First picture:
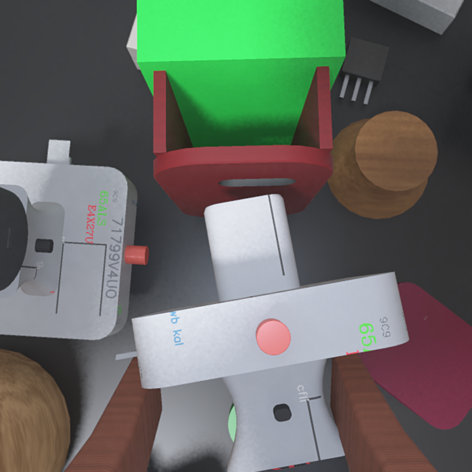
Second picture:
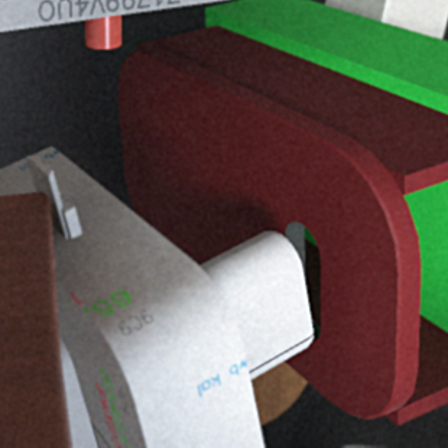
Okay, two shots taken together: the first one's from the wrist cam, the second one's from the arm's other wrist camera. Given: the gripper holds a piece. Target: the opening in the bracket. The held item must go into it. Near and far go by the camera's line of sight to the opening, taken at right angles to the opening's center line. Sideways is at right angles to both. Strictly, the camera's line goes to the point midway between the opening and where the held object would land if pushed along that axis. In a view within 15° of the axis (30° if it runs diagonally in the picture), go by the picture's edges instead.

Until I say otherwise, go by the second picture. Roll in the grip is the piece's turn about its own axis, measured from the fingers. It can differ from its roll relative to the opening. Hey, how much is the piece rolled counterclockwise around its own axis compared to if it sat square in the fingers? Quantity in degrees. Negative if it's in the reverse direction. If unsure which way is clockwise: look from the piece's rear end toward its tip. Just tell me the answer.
0
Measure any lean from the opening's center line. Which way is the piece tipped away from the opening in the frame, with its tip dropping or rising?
rising
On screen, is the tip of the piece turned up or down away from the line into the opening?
up
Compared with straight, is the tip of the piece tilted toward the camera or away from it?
The tip is tilted 5° toward the camera.
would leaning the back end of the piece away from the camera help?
no
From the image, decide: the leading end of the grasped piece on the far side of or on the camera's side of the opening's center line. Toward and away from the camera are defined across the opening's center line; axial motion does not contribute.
camera's side
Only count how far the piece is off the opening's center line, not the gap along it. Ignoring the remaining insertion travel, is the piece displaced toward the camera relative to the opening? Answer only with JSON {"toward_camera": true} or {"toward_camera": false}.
{"toward_camera": true}
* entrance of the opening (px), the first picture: x=257, y=182
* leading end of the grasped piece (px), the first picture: x=243, y=202
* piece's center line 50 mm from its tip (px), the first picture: x=278, y=397
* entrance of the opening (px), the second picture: x=302, y=281
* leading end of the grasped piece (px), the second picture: x=290, y=287
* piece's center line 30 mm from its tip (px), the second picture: x=124, y=378
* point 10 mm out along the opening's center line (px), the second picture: x=251, y=300
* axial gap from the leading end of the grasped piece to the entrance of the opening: 6.3 mm
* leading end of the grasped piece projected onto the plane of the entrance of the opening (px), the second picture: x=323, y=275
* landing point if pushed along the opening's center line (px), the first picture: x=242, y=178
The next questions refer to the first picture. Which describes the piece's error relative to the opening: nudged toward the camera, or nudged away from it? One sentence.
It's nudged toward the camera.
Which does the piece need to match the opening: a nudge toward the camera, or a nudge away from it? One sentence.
It needs a nudge away from the camera.
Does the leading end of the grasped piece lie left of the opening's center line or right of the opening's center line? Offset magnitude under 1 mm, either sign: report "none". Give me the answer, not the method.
left
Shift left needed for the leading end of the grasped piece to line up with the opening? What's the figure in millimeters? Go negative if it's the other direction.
-3.9
